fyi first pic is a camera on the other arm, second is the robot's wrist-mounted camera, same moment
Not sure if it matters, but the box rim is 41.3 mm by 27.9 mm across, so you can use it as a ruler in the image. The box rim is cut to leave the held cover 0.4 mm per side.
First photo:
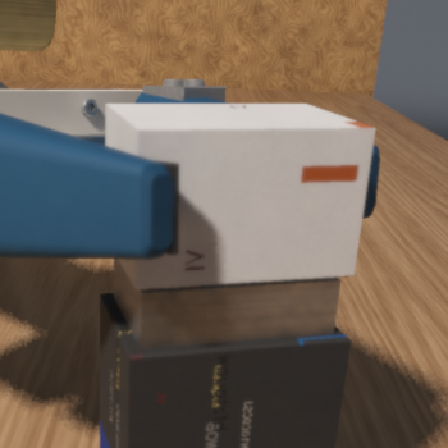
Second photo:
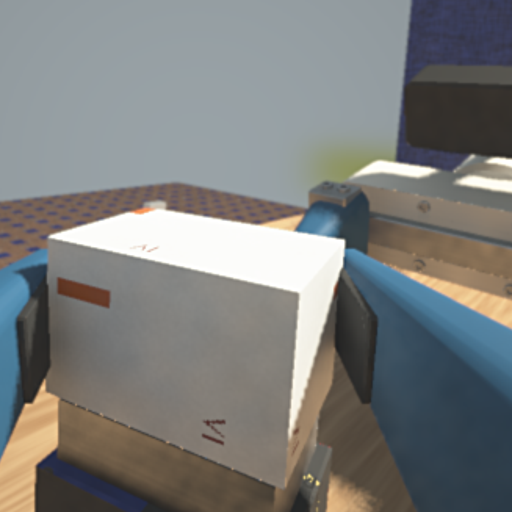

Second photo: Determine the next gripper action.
It's lined up and straight, so push it straight on.
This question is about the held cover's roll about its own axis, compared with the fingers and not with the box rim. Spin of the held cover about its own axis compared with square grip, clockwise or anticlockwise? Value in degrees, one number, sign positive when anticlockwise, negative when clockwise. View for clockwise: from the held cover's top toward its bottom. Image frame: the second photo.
-27.2
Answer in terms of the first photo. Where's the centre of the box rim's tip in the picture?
[222, 262]
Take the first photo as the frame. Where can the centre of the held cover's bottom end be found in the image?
[222, 257]
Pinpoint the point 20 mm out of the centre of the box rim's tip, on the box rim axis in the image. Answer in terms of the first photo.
[228, 168]
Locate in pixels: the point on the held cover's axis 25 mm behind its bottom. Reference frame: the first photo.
[231, 136]
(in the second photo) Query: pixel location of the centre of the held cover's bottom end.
[194, 388]
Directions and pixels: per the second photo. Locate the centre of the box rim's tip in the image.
[193, 395]
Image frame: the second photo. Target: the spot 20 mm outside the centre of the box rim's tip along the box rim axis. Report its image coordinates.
[199, 294]
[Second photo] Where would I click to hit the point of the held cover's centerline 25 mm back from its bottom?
[201, 260]
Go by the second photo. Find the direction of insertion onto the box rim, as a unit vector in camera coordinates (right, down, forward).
[-0.05, 0.99, 0.12]
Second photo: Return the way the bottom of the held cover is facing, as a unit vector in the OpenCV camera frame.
[-0.05, 0.99, 0.12]
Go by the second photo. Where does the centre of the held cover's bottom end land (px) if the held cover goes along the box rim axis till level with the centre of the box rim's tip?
[194, 395]
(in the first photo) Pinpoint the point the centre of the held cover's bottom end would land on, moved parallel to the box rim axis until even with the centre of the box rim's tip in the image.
[222, 263]
